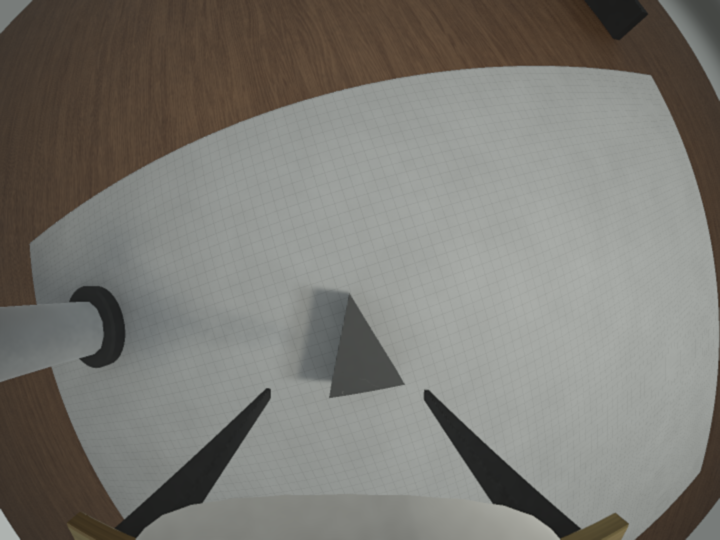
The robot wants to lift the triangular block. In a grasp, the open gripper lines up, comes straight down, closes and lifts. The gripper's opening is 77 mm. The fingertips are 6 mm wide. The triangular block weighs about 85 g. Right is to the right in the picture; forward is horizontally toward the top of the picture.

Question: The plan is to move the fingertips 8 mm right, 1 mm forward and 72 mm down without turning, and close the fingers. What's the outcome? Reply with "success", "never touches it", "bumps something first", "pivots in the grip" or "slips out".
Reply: never touches it

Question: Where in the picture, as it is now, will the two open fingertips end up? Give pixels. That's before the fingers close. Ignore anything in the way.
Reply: [305, 358] and [410, 358]
